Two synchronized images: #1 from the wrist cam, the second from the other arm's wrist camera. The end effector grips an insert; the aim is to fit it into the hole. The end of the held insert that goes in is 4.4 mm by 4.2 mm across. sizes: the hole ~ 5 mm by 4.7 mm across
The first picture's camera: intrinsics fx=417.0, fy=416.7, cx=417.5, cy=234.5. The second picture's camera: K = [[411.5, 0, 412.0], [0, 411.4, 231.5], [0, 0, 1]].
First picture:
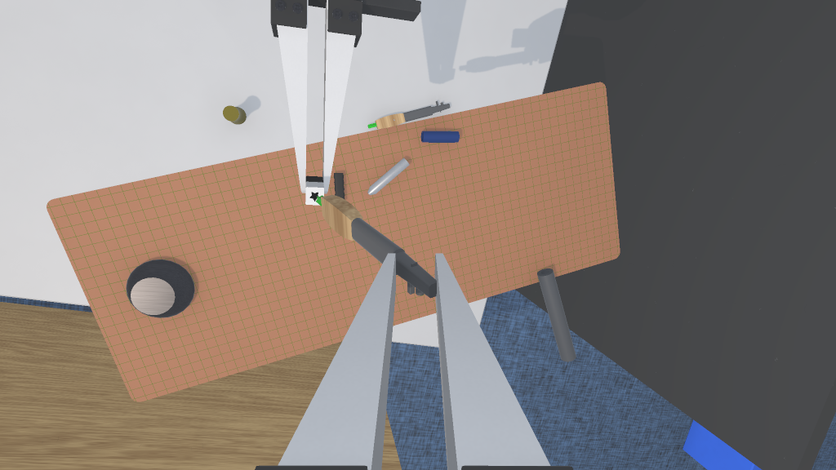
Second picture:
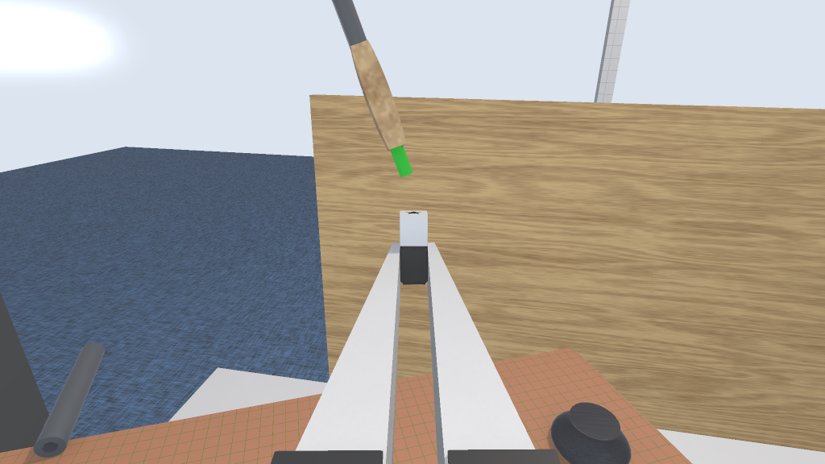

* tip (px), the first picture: (319, 199)
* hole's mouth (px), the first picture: (314, 196)
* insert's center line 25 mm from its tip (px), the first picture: (341, 216)
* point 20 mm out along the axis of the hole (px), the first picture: (315, 208)
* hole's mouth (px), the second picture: (413, 212)
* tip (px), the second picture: (406, 175)
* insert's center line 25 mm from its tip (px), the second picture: (378, 99)
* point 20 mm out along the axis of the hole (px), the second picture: (413, 151)
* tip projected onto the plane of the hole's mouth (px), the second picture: (407, 213)
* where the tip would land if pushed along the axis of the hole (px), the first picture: (319, 191)
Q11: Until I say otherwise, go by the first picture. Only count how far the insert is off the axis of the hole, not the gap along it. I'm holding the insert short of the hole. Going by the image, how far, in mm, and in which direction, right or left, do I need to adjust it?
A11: 2.2 mm, left
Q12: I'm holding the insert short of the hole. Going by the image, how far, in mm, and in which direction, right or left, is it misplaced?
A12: 2.2 mm, right
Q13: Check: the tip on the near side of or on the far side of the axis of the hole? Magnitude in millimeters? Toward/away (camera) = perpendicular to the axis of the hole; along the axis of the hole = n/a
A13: near side, 2.3 mm
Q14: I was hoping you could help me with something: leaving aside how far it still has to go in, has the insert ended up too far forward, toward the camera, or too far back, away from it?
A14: forward
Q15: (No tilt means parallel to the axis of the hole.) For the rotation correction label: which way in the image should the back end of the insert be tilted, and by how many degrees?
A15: Left, 20°
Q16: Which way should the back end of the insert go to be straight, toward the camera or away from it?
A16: Toward the camera, by 2°.
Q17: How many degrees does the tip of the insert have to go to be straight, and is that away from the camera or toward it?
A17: 2°, away from the camera
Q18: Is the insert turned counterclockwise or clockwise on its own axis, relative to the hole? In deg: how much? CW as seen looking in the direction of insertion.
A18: Hard to tell from this view: probably between 1° clockwise and 27° counterclockwise. I'd look again from closer, or from another side.
